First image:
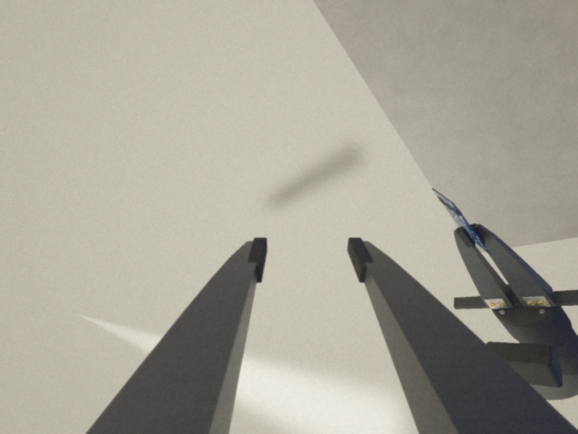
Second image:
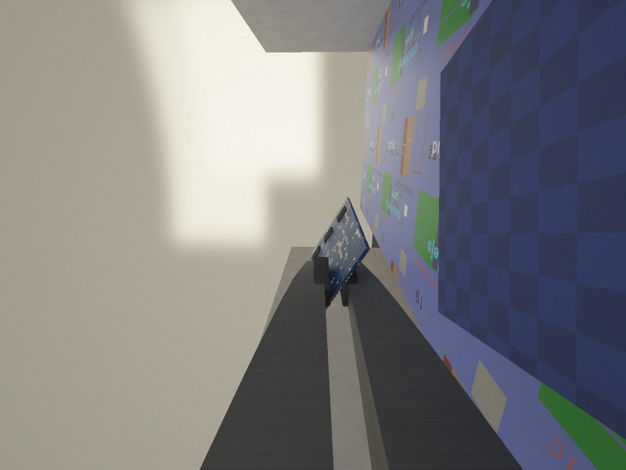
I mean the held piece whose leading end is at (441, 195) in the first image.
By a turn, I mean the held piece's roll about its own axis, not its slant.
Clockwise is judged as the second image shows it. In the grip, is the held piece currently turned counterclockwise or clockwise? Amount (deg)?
30° clockwise
